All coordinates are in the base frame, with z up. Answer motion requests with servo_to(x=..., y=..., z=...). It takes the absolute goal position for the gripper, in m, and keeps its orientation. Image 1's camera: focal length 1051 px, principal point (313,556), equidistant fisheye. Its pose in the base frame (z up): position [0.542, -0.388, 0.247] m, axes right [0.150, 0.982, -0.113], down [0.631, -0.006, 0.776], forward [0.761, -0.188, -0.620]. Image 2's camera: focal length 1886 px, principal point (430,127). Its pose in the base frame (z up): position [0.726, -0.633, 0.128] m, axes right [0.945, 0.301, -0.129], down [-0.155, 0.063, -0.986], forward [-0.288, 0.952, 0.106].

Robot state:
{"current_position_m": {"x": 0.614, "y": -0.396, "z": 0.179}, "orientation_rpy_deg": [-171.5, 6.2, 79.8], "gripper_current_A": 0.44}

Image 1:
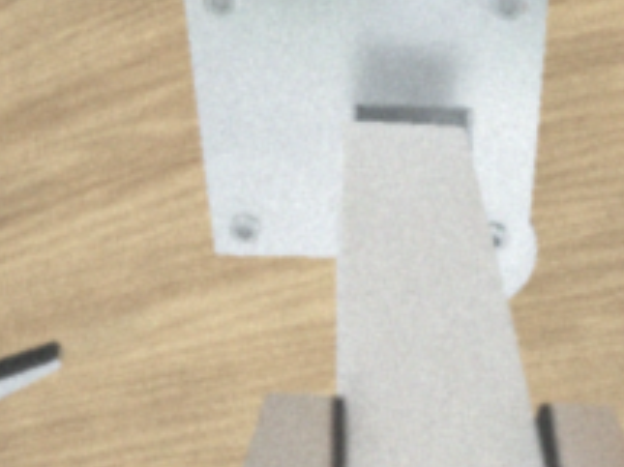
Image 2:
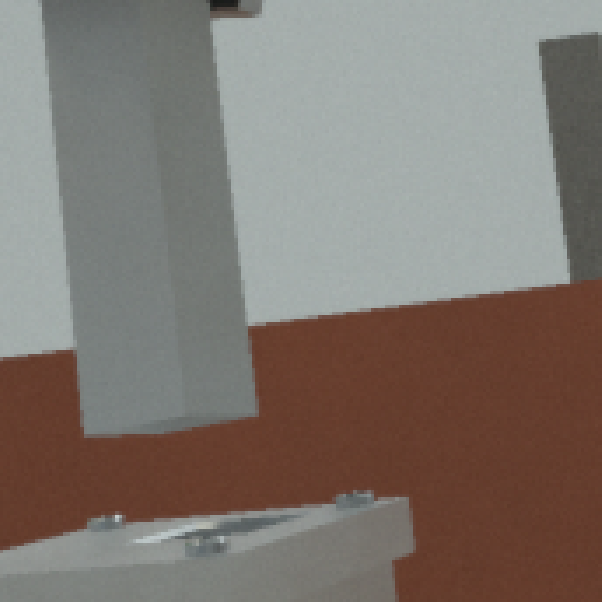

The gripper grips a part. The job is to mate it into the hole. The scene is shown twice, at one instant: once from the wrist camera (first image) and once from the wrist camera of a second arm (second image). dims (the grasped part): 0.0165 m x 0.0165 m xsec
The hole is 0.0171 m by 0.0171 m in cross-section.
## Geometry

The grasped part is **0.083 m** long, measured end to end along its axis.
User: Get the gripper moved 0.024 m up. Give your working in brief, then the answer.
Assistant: Now at {"x": 0.614, "y": -0.396, "z": 0.179}
Move by {"x": 0.000, "y": 0.000, "z": 0.024}
x: 0.614 + 0.000 = 0.614
y: -0.396 + 0.000 = -0.396
z: 0.179 + 0.024 = 0.203
So: servo_to(x=0.614, y=-0.396, z=0.203)
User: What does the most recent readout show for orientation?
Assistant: [-171.5, 6.2, 79.8]
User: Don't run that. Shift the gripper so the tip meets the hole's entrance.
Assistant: servo_to(x=0.619, y=-0.395, z=0.165)
